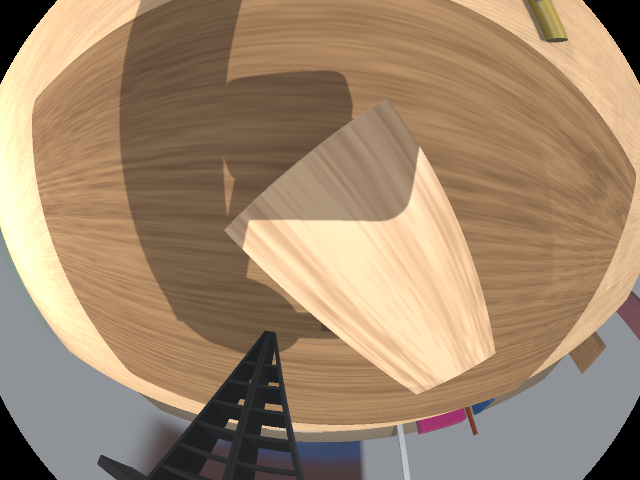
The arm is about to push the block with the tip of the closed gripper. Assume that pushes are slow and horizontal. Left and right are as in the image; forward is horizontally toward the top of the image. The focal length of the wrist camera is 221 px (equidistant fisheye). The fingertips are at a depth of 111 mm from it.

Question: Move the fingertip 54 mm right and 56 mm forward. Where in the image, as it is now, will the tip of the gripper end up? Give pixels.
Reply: [388, 250]

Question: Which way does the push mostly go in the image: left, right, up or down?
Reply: right

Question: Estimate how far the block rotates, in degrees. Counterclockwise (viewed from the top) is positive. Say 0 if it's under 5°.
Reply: -23

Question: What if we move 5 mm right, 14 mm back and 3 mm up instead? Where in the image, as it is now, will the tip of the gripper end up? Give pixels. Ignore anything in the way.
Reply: [282, 356]

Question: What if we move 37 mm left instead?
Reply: [211, 329]
